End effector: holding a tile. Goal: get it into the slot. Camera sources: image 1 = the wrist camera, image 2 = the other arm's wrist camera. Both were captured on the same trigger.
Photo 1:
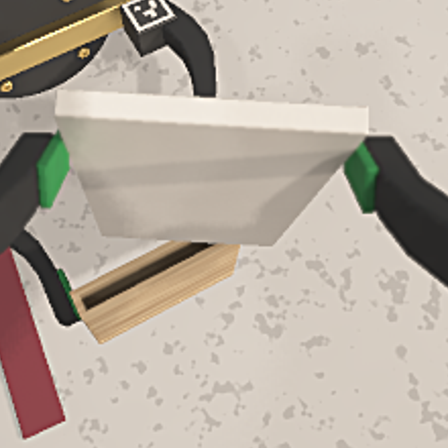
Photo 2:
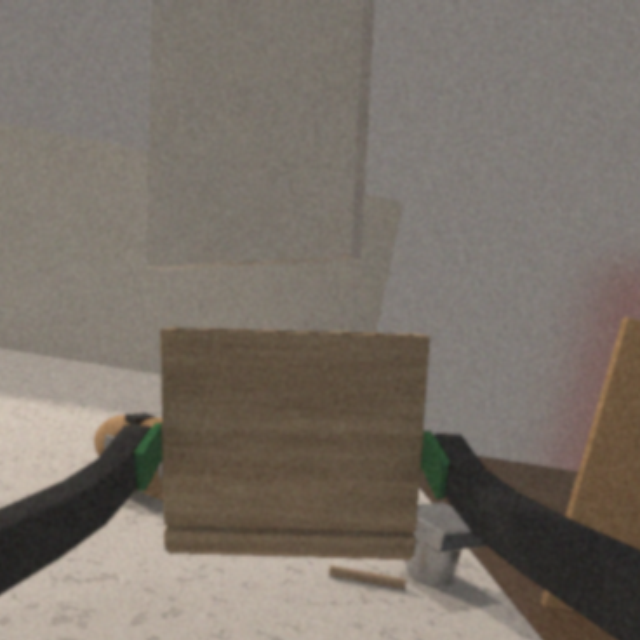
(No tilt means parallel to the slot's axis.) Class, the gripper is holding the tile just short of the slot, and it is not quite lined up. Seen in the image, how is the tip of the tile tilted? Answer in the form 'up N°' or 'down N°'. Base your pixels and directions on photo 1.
up 6°
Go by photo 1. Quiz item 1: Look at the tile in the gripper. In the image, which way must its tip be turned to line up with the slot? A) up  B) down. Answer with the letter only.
B
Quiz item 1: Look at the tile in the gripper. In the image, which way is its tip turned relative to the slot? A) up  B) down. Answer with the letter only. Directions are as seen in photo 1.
A
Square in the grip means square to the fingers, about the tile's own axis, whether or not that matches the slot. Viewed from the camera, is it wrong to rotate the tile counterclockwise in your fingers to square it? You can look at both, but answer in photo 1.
No
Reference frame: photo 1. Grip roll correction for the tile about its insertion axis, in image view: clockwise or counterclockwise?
counterclockwise
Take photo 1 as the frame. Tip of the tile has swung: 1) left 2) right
1
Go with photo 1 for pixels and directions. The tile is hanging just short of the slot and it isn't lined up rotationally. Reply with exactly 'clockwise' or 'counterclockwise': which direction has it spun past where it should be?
clockwise
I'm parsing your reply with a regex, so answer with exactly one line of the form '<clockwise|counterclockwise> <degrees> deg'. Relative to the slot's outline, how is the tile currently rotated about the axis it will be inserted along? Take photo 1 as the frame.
clockwise 31 deg
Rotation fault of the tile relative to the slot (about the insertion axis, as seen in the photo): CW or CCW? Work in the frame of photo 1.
CW
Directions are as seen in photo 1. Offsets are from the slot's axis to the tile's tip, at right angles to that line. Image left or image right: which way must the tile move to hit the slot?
Image left
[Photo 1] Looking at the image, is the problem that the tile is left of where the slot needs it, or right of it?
It's right of it.
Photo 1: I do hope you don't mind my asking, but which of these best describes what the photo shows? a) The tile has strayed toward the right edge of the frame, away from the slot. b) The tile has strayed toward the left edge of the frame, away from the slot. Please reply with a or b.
a
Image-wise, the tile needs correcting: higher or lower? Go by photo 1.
Lower
